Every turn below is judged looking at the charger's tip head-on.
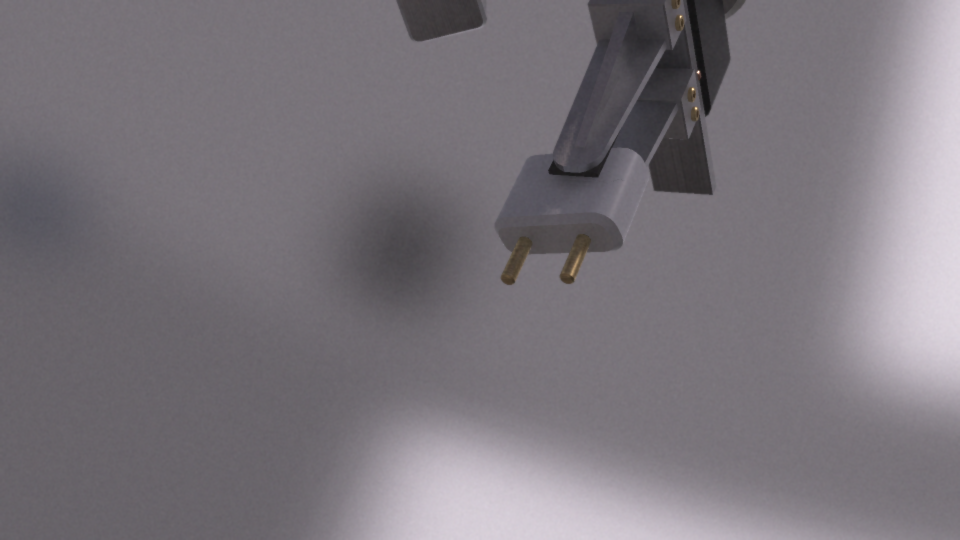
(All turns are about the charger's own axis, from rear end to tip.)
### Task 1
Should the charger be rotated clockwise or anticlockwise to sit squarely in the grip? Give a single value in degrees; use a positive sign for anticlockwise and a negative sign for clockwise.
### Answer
-10

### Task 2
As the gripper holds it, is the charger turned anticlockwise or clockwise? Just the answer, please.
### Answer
Anticlockwise
